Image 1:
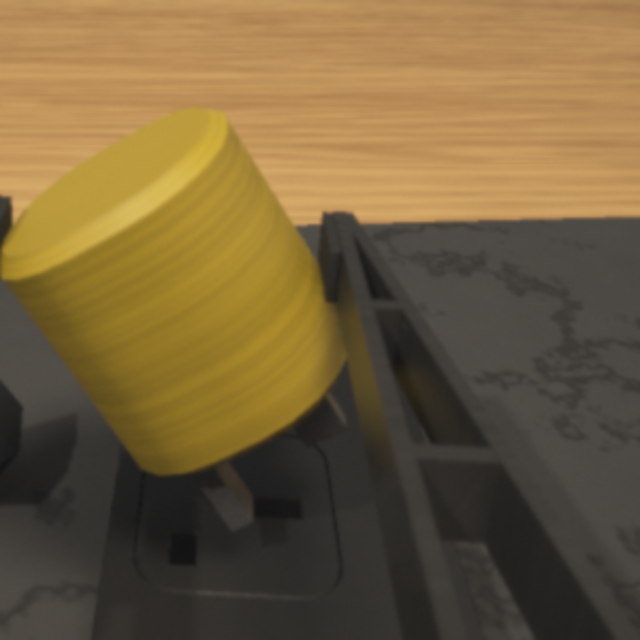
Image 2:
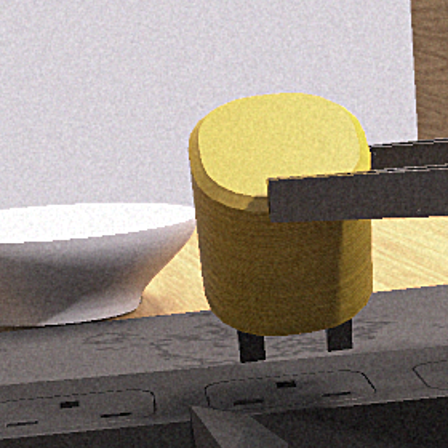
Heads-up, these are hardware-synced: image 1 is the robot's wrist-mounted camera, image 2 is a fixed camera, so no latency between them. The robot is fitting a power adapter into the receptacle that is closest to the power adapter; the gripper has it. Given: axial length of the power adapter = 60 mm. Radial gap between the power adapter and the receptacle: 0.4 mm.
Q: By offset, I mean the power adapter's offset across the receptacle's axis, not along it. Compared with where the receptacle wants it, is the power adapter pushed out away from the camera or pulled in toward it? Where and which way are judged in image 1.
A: Pulled in
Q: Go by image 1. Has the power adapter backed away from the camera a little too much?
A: No
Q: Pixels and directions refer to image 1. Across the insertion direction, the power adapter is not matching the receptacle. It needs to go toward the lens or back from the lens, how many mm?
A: Back from the lens, 1.5 mm.
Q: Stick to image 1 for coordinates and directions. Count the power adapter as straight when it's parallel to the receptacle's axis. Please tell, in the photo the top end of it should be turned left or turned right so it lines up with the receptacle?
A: right
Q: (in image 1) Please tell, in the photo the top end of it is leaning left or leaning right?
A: left
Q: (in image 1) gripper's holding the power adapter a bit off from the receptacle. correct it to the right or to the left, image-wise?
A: to the left
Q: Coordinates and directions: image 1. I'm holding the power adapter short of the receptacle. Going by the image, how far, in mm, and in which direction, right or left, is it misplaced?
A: 8.7 mm, right
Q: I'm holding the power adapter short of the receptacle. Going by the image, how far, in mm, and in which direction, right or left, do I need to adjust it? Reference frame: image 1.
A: 8.7 mm, left
